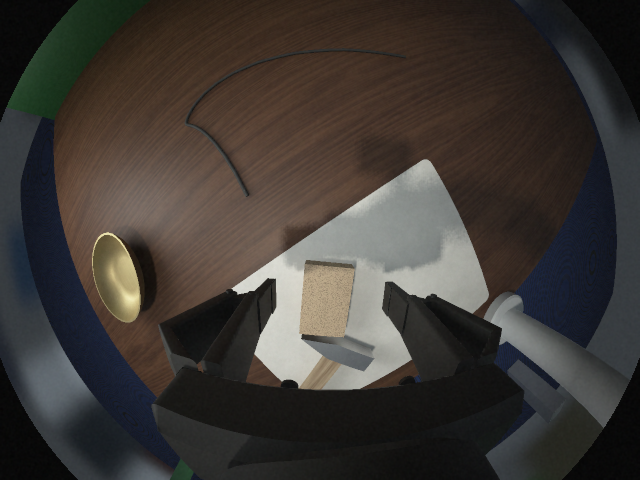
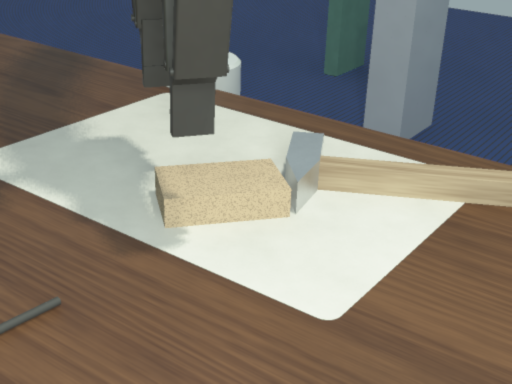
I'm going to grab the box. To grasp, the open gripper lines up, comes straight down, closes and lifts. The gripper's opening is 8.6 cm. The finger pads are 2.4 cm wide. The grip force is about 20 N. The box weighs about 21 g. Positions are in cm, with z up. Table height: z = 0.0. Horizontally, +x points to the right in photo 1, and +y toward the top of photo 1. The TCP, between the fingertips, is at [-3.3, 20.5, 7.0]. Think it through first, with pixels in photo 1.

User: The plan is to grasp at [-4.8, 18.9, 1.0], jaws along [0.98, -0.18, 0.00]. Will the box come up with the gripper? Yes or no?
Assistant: Open fingertips: [275, 281] and [353, 294]
Their height above the table: 1.0 cm
Way in: clear.
The fingers overlap it by 1.0 cm from their tips.
Width at the pads: 5.1 cm
Once gripped, the pads press on it head-on.
Weight: about 21 g
Center of mass: [325, 299], 1.1 cm horizontally from the middle of where it's gripped
The pads can hold that.
Answer: Yes
